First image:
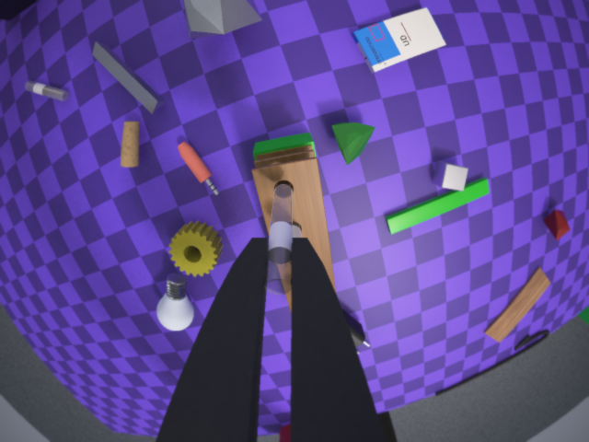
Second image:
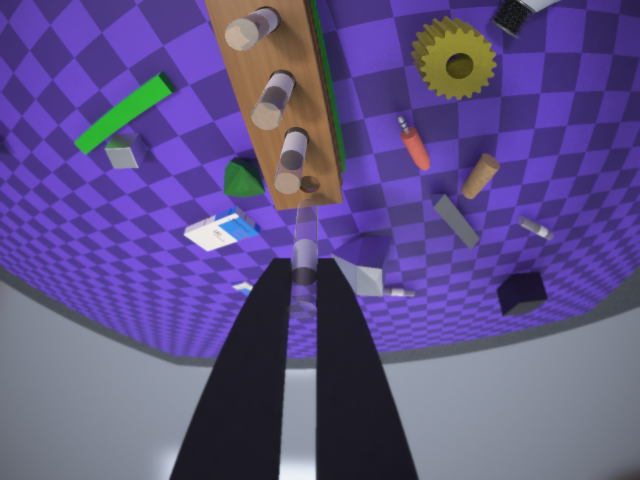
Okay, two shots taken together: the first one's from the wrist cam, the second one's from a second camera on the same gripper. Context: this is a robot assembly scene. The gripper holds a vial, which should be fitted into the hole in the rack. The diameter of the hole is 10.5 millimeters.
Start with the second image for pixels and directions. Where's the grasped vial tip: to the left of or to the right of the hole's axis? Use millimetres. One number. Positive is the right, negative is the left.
1
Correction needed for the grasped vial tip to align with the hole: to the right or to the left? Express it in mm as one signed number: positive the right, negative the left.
-1
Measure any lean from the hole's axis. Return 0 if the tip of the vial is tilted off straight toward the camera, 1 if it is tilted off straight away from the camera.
1
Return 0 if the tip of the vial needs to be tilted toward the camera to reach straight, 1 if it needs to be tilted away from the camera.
0
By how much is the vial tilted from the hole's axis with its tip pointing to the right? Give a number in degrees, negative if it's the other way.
-1
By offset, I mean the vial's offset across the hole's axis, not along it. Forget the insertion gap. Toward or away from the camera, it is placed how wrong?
Too far away from the camera
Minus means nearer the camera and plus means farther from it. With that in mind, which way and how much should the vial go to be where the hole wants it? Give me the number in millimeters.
-4 mm
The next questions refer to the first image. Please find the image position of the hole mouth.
(283, 189)
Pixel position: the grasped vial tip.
(283, 191)
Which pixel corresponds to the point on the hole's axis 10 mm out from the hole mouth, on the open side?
(283, 196)
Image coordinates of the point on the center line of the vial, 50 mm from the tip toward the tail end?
(279, 265)
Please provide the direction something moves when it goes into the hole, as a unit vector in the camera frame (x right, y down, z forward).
[-0.04, -0.49, 0.87]
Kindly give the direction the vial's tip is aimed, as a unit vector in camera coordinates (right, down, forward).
[0.00, -0.62, 0.78]
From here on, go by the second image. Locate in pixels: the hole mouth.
(309, 184)
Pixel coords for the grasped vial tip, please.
(307, 206)
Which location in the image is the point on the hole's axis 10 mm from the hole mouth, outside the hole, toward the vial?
(307, 198)
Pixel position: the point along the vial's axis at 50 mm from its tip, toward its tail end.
(303, 286)
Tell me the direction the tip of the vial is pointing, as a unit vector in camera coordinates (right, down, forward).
[0.00, -0.62, 0.78]
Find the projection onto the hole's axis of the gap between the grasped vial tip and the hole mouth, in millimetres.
12 mm
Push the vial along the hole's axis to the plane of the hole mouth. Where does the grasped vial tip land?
(309, 191)
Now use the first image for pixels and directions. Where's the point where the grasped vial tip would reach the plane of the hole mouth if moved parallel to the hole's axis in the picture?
(283, 182)
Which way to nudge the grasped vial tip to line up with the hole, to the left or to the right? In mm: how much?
0 mm
